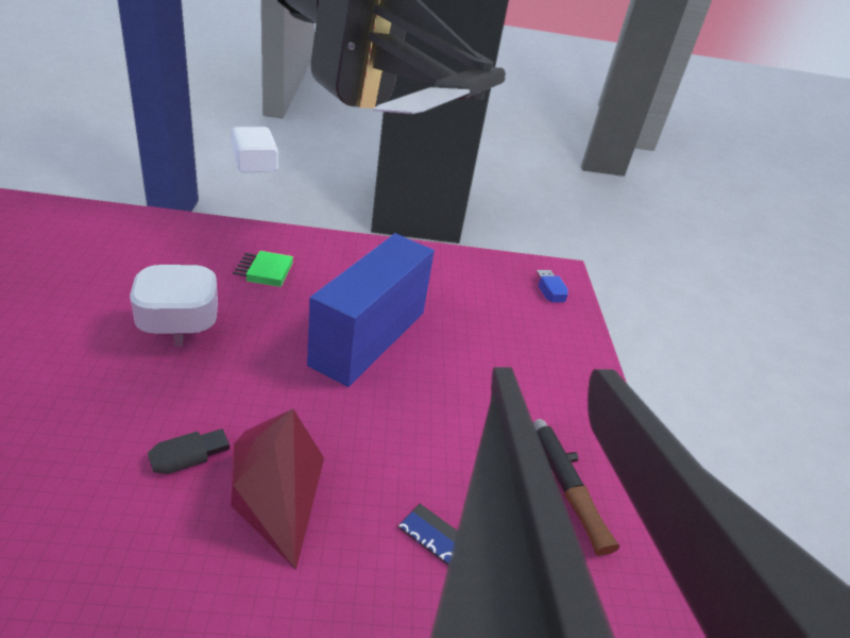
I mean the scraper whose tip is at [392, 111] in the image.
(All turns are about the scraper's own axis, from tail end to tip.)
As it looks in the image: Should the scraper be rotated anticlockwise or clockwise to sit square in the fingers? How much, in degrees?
15 deg clockwise
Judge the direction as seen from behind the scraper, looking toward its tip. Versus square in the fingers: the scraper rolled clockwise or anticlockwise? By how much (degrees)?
15 deg clockwise
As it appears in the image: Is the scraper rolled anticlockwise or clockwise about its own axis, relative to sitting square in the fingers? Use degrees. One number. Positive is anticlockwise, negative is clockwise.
+15
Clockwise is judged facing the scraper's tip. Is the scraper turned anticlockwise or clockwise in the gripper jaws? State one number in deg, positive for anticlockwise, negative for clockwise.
+15
